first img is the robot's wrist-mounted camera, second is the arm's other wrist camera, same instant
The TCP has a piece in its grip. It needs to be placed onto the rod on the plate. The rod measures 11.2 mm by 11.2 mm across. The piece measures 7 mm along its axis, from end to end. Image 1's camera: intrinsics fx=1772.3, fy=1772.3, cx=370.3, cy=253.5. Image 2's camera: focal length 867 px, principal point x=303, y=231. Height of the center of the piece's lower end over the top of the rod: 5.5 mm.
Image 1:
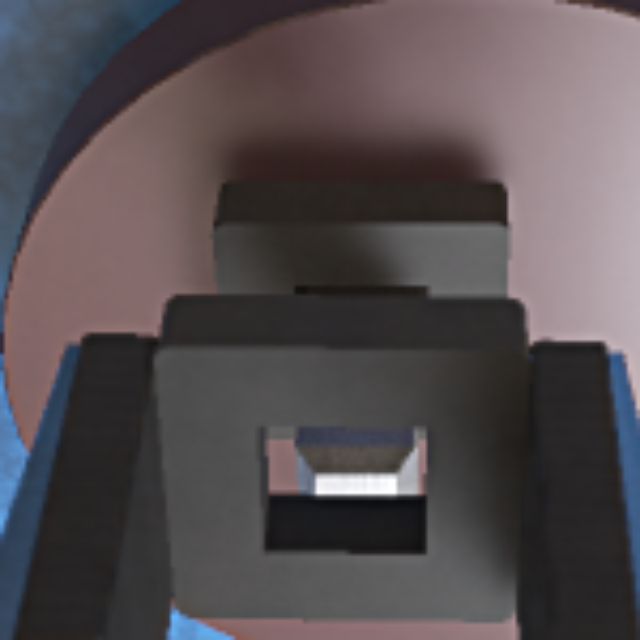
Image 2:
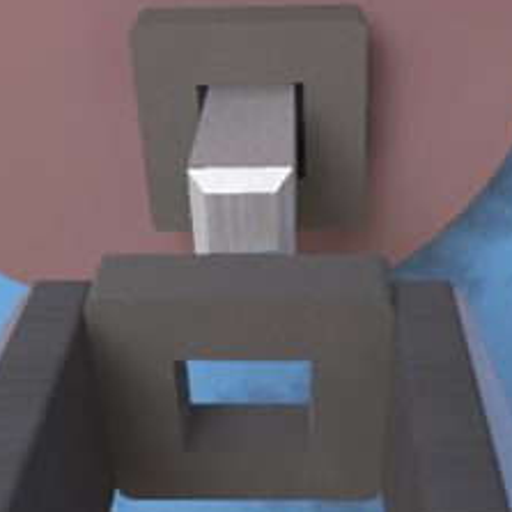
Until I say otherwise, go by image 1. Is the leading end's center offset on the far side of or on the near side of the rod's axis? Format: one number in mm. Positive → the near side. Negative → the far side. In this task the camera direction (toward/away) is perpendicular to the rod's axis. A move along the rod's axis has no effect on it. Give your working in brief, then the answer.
Image 1: leading end at x=346, y=434, rod at x=356, y=503
Image 2: leading end at x=248, y=359, rod at x=241, y=222
Let g be the gap along the axis, d the offset away from image 1's camera, and s the offset to the right in image 1
s ≈ -1.2 mm
In image 1 it looks -5.9 mm out along the axis: 0.73 g + 0.69 d = -5.9
In image 2 it looks 14.9 mm out along the axis: 0.5 g - 0.86 d + 0.08 s = 14.9
Solving: g = 5.4 mm, d = -14.3 mm
So: 14.3
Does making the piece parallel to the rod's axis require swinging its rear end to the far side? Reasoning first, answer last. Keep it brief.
If it were straight, the piece would be seen about 44° from end-on
It's seen about 40° from end-on
Its rear end leans 44 - 40 = 4° to the near side, so its leading end points to the far side
So: yes
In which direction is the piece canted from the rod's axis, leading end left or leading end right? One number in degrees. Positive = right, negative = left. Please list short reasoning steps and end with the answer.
Leading end at x=346, y=434
10 mm back along its center line: x=342, y=513
If it were straight, that would be at x=342, y=520
The difference has a component of 0.5 px right
At about 12.31 px/mm, that's 0.5 / 12.31 = 0.0 mm
Its rear end leans asin(0.0 / 10) = 0° that way
So: 0
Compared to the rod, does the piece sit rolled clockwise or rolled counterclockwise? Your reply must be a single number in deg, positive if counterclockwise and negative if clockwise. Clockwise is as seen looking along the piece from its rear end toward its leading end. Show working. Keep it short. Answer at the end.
Across its leading end, its midline runs from x=175, y=432 to x=518, y=436
Matched to the rod, that would run from x=175, y=434 to x=518, y=433
So it's rolled about 1° clockwise
So: -1
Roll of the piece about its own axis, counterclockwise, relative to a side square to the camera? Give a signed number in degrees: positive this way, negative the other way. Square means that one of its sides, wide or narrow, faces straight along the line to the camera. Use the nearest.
3
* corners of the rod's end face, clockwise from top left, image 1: x=314, y=475, x=395, y=475, x=397, y=531, x=318, y=530
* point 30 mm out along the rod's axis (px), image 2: x=218, y=415
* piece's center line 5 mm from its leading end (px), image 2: x=245, y=392
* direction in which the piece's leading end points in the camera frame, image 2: [0.01, -0.57, 0.82]
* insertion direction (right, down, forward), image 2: [0.00, -0.51, 0.86]
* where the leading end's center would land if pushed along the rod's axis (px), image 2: x=251, y=329
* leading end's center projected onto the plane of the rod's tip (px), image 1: x=348, y=390
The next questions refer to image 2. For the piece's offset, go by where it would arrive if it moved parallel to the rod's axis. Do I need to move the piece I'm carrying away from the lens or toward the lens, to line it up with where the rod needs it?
I need to move it toward the lens.
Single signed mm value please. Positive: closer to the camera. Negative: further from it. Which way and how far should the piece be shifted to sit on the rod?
14.1
